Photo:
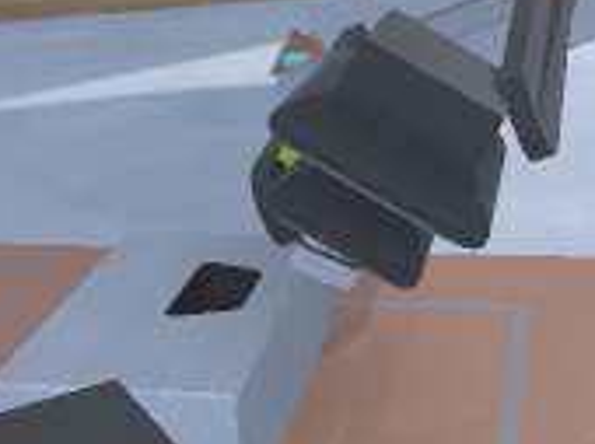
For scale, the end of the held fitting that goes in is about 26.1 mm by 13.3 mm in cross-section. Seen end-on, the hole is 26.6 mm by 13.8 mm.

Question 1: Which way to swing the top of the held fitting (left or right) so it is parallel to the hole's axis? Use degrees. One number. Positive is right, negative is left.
-30
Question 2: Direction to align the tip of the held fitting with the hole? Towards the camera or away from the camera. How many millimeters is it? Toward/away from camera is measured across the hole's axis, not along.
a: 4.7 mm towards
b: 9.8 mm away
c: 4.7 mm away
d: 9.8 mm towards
c
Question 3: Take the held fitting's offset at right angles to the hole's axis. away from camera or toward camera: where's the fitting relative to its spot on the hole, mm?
toward camera, 4.7 mm
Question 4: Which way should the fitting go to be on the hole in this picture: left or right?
left
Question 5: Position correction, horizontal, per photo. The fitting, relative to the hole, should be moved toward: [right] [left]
Left
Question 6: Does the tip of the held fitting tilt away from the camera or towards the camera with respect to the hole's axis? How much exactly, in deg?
Away, 6°
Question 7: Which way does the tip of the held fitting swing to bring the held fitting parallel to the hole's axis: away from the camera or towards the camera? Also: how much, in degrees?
Towards, 6°
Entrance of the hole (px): (217, 288)
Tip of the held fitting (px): (328, 260)
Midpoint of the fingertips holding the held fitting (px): (396, 173)
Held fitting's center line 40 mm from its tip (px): (424, 93)
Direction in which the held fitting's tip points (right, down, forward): [-0.47, 0.86, 0.22]
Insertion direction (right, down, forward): [0.05, 0.98, 0.19]
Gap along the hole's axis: 6.3 mm
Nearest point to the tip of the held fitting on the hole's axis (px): (215, 259)
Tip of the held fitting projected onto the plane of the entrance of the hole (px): (330, 289)
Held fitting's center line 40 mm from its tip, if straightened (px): (318, 67)
